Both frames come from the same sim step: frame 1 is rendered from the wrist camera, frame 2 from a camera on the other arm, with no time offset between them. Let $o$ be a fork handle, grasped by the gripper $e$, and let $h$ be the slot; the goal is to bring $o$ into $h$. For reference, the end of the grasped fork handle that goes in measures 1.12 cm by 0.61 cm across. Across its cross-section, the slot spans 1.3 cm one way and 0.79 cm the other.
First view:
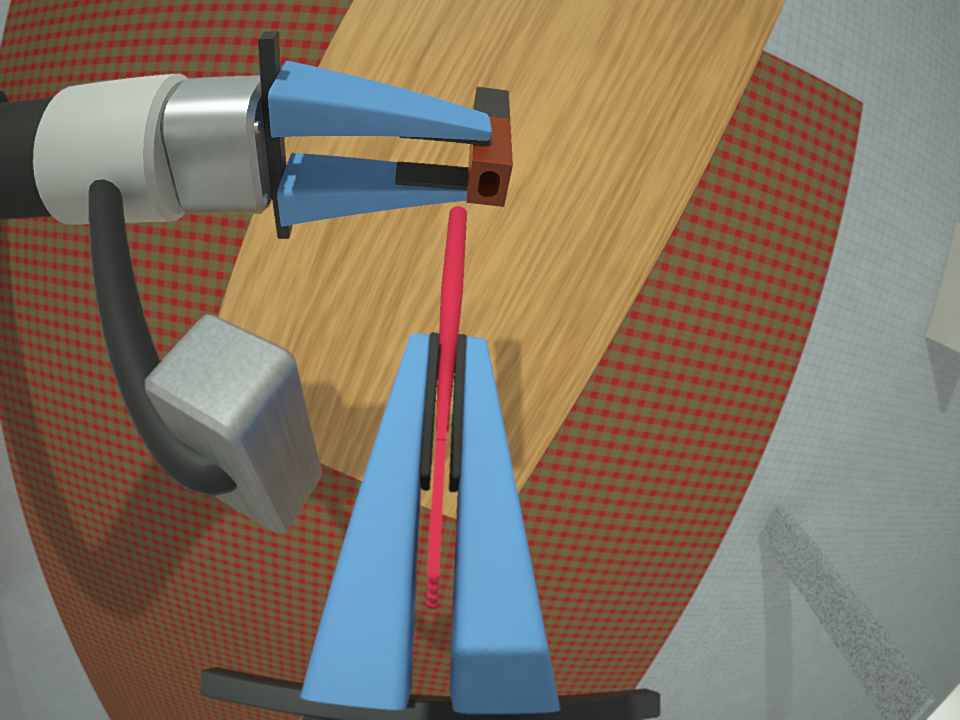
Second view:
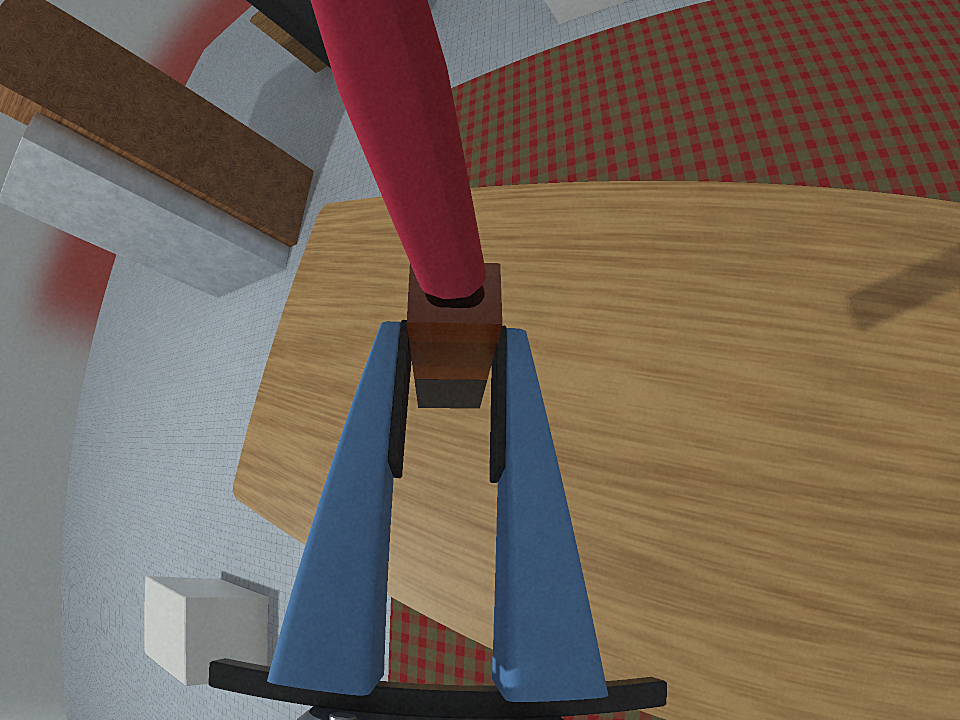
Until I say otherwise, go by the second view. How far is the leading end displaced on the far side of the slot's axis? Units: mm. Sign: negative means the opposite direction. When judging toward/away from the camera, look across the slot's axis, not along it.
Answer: -10.7
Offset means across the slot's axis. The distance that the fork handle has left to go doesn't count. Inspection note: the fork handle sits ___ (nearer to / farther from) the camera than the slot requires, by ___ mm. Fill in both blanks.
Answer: Nearer to, 10.7 mm
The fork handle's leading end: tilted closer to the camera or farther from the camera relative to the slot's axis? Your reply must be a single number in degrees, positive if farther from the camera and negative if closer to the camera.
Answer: +1
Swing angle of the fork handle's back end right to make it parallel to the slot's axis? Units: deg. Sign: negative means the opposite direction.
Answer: +10
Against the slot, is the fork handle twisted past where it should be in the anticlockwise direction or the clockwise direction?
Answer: anticlockwise
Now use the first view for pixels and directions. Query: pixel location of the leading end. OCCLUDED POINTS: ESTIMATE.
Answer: x=458, y=214
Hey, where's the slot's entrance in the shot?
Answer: x=488, y=184
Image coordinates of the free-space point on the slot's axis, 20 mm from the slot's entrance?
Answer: x=488, y=217
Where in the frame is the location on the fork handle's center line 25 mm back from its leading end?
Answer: x=454, y=254
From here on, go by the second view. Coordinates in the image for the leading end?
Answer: x=455, y=288
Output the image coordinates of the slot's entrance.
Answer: x=454, y=291
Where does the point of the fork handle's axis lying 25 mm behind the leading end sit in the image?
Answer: x=428, y=198
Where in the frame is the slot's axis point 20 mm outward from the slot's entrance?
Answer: x=458, y=239
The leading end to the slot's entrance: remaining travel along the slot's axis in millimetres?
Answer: 20.5 mm
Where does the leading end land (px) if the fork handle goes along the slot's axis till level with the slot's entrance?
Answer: x=452, y=336
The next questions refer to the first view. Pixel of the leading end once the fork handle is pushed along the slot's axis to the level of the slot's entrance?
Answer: x=460, y=180
